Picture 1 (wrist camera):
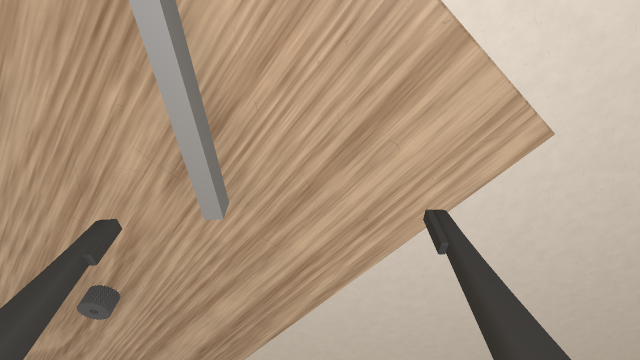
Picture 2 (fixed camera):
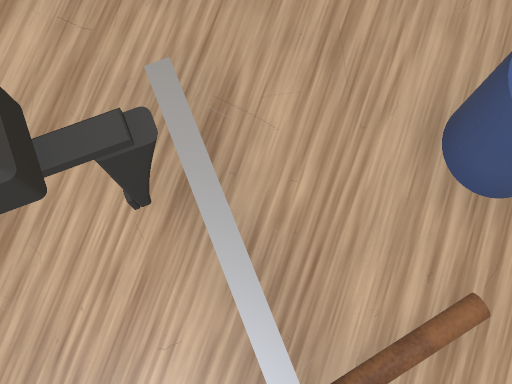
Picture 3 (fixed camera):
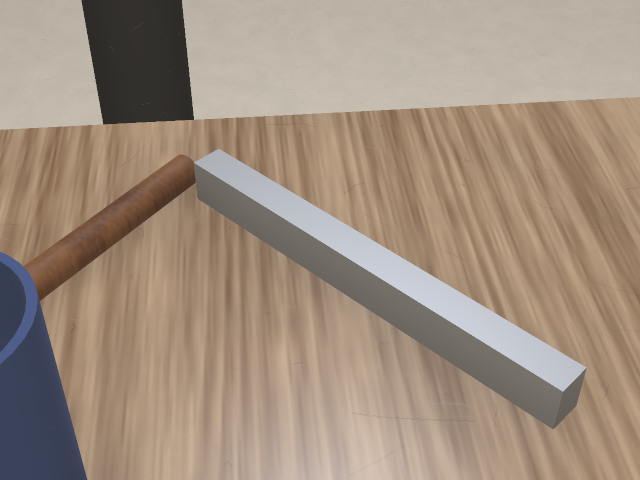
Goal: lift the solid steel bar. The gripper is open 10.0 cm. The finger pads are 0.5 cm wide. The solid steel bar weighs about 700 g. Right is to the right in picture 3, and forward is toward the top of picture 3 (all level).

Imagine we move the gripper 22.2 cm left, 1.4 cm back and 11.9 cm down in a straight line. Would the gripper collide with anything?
No.
